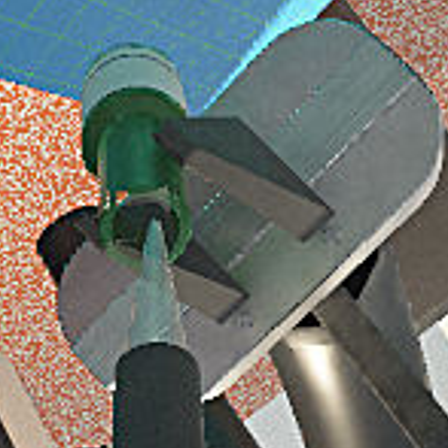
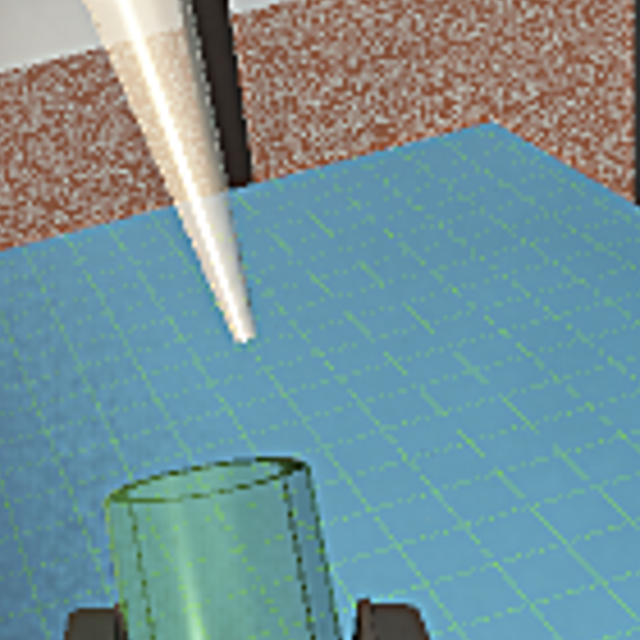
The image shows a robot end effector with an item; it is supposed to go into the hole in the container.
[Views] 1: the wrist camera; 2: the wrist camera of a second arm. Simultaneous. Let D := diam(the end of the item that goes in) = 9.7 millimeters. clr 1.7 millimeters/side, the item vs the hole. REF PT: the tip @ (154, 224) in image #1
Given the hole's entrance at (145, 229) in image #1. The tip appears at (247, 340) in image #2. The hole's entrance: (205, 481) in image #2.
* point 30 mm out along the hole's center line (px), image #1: (154, 316)
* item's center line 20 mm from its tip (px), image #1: (155, 299)
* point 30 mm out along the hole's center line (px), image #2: (145, 140)
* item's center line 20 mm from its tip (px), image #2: (178, 125)
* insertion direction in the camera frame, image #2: [0.16, 0.97, -0.15]
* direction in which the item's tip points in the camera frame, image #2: [0.30, 0.95, -0.08]
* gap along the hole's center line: 12.3 mm
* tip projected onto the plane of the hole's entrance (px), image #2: (272, 478)
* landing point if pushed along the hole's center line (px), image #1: (151, 193)

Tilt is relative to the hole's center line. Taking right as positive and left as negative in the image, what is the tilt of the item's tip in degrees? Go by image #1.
3.3°

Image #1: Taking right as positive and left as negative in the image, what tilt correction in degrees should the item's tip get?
-3.3°

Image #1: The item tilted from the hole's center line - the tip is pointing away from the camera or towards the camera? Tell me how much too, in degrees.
8.0 degrees towards

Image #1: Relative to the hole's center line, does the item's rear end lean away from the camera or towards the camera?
away

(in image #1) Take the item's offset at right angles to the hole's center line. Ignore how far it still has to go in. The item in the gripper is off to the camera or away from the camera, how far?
To the camera, 7.1 mm.

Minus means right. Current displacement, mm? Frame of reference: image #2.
-5.5 mm
